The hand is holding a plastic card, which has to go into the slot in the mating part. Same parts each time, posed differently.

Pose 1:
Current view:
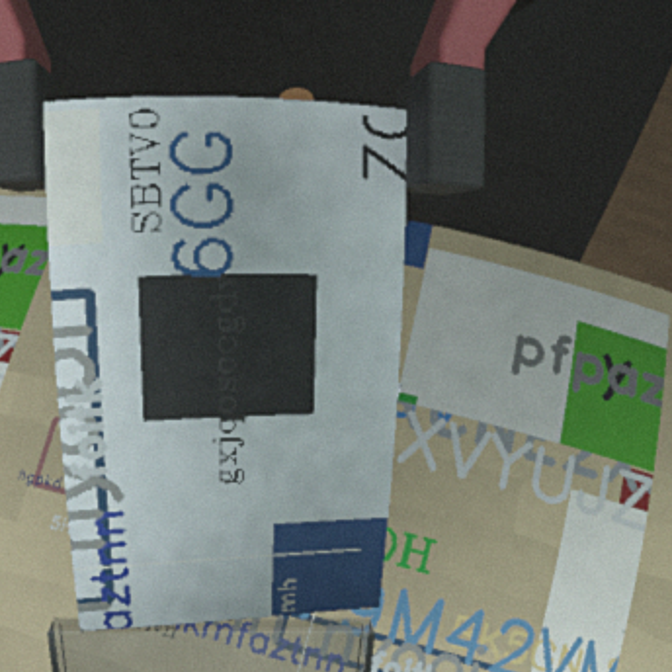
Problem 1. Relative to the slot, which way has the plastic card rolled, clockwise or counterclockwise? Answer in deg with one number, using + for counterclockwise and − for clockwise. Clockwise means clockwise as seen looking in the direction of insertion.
8

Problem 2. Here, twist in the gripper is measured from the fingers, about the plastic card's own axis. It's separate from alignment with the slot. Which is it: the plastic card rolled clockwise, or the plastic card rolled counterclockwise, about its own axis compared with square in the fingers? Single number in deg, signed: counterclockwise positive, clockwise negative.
9
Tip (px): (233, 618)

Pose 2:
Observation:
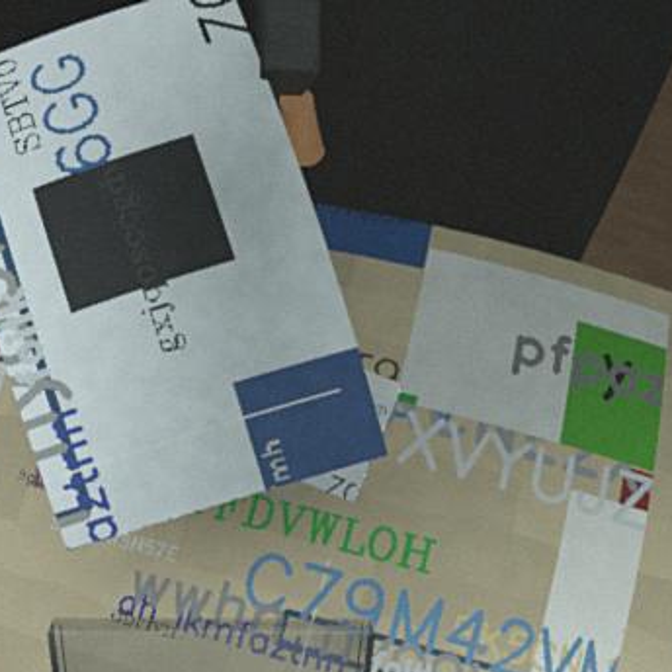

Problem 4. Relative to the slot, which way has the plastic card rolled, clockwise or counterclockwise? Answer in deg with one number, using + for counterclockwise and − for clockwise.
0

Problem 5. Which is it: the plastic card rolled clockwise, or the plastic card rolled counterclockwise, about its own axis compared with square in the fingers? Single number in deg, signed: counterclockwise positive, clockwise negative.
-2
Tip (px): (225, 502)

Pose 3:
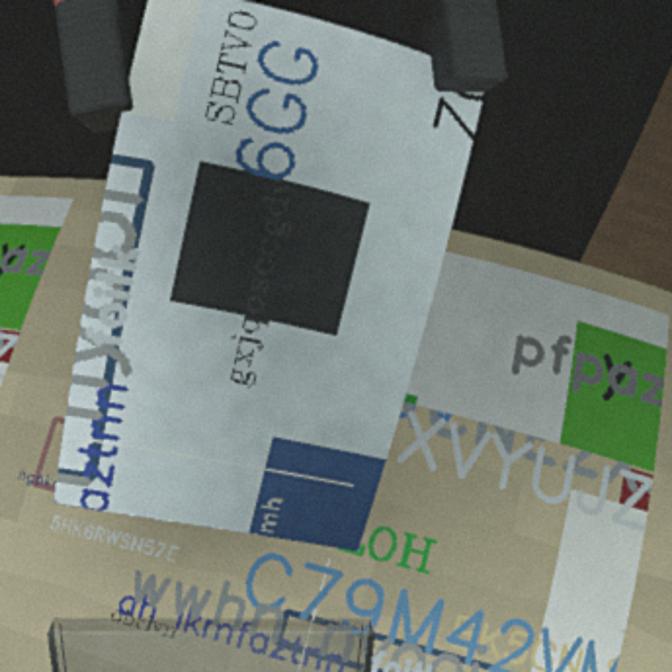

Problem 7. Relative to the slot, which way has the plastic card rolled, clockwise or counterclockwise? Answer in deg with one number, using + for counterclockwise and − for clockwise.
6

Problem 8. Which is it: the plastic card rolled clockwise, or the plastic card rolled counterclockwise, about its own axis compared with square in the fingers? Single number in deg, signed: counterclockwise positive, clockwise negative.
6
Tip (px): (210, 527)

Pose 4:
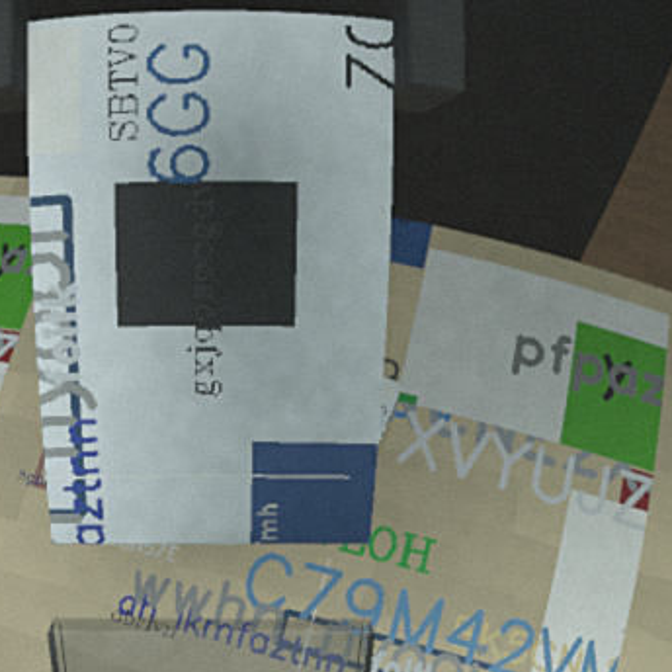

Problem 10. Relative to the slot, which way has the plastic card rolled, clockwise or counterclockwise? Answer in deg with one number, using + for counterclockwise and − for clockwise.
0

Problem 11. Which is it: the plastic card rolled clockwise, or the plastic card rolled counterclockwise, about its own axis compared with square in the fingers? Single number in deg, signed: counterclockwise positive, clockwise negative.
0
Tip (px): (210, 543)

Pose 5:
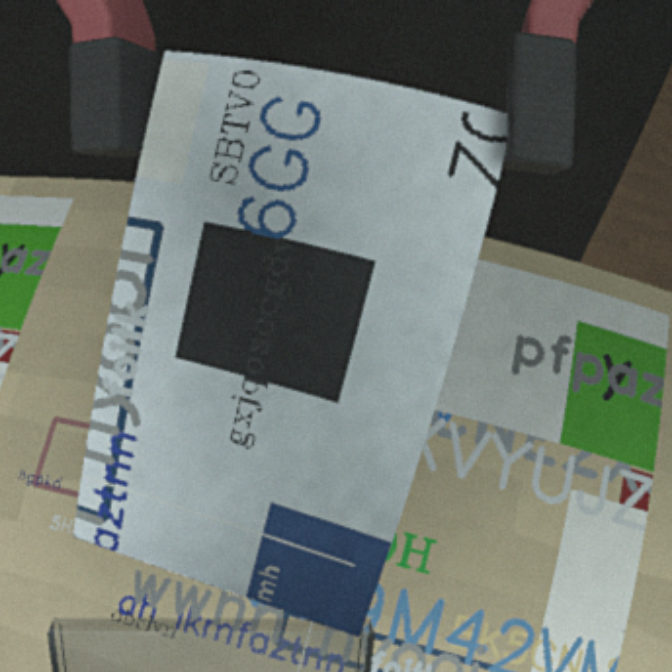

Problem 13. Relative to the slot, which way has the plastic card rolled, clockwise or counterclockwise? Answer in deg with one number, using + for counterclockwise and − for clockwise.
-19

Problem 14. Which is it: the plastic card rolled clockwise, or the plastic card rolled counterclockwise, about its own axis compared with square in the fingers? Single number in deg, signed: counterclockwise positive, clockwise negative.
0
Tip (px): (210, 584)

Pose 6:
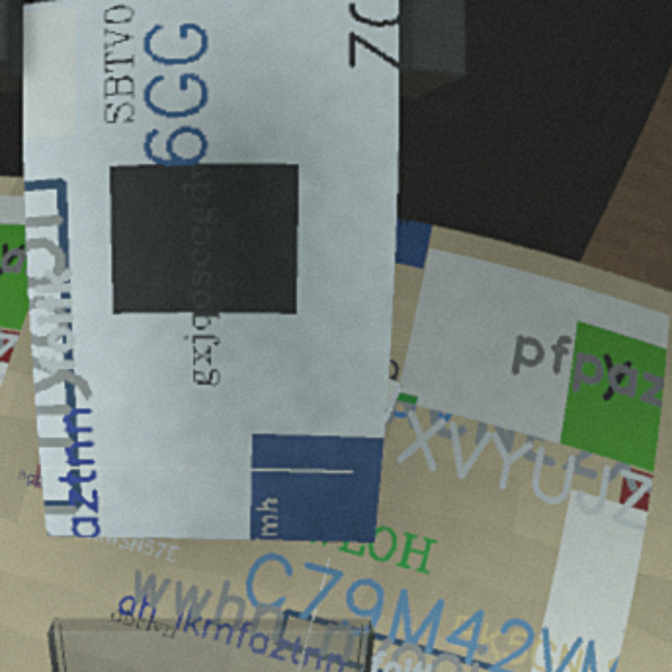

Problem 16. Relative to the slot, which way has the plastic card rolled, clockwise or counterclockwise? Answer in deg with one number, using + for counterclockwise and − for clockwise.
-3

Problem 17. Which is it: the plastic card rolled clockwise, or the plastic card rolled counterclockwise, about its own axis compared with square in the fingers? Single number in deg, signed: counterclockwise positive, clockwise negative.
-8
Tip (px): (209, 538)

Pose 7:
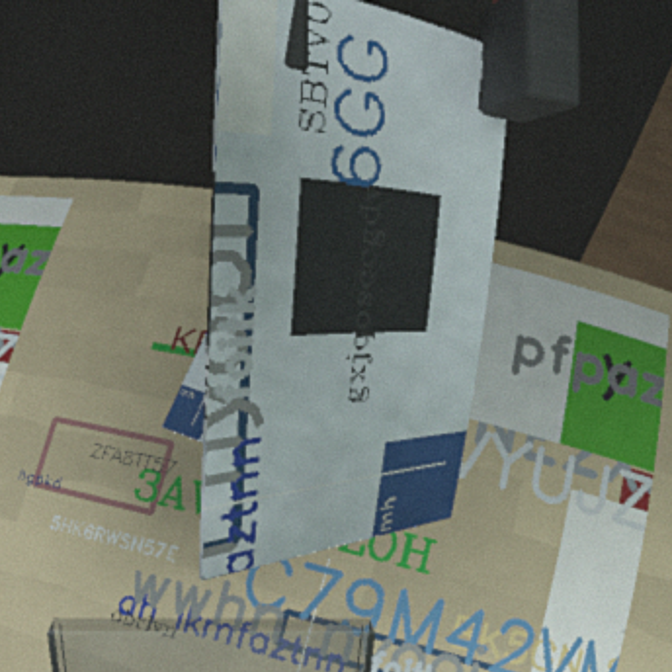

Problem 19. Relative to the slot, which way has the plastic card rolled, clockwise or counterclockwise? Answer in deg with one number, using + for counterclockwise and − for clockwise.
30

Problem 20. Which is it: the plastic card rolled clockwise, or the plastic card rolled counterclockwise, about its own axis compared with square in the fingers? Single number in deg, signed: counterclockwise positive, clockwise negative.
30
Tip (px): (340, 545)

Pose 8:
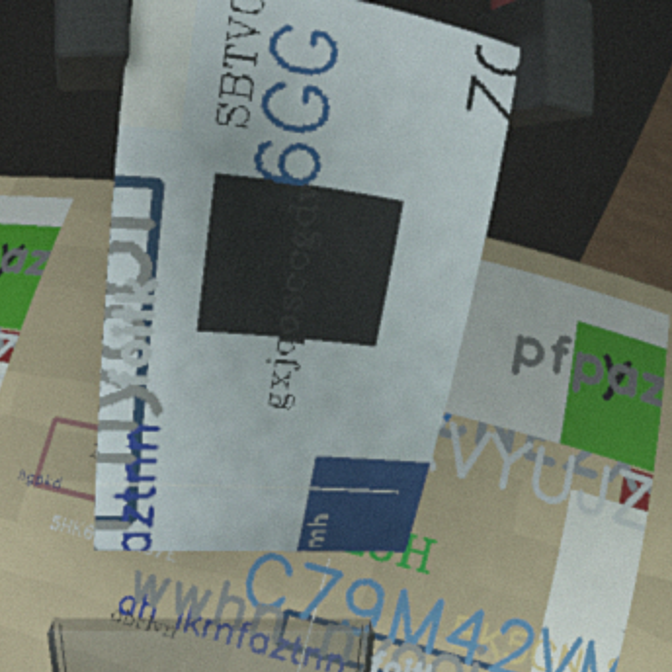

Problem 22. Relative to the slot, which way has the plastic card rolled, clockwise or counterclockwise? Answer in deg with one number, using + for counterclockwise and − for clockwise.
10

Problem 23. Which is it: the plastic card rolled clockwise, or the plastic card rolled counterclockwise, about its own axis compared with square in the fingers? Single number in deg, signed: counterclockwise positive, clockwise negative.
0
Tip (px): (257, 550)
